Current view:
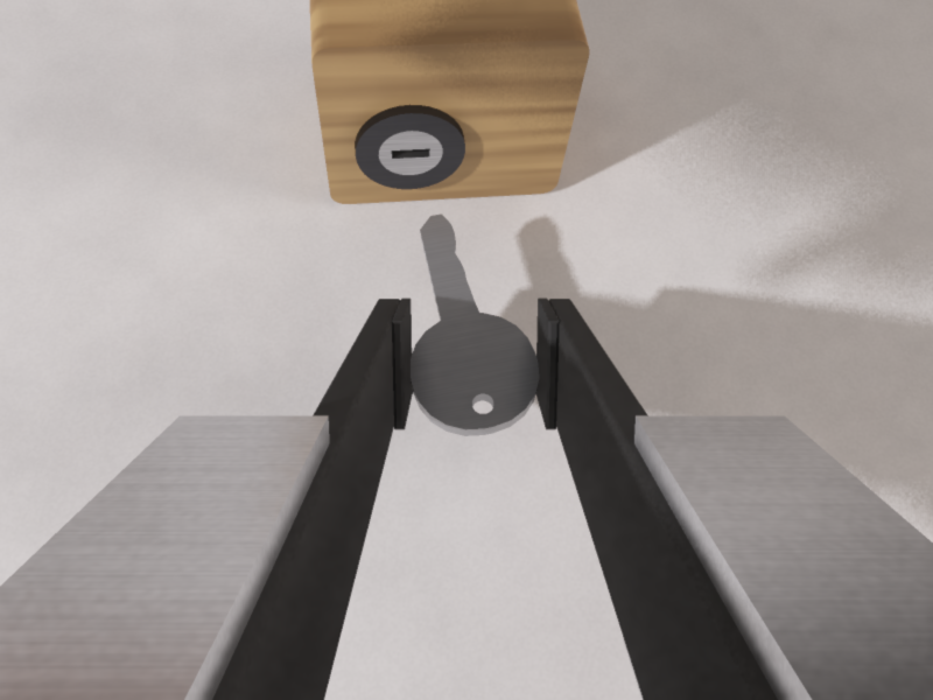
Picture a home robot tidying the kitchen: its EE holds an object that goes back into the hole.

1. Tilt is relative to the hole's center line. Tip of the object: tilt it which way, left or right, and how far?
5.7° to the right

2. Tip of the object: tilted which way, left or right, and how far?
5.7° to the left

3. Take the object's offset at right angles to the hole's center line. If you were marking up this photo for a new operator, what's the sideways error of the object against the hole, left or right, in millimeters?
Right, 3.9 mm
